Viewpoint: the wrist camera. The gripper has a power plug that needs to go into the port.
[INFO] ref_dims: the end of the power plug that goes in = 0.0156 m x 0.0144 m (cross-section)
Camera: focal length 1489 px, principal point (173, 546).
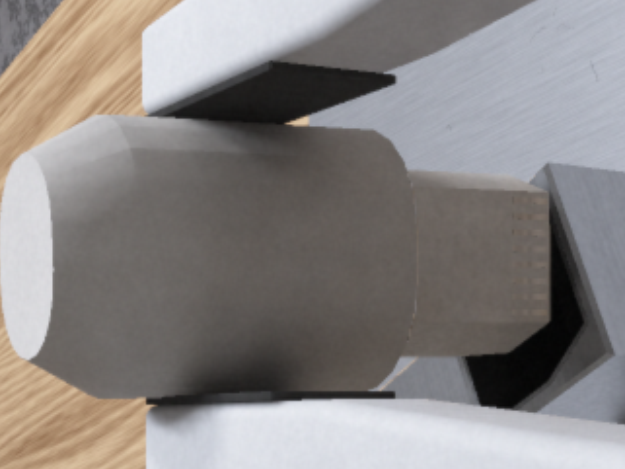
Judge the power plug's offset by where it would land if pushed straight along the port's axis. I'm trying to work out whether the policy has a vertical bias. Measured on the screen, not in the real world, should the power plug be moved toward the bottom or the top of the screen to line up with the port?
Bottom
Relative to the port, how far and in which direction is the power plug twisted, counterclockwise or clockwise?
It's twisted 27° clockwise.
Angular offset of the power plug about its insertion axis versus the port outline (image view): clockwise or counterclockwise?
clockwise
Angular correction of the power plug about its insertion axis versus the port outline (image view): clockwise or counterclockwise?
counterclockwise
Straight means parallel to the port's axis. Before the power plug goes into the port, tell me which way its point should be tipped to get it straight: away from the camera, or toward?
Away
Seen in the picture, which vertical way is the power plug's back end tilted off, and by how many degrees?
Down, 3°
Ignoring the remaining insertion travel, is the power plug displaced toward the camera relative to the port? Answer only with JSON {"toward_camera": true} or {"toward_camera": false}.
{"toward_camera": false}
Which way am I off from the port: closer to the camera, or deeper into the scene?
Deeper into the scene.
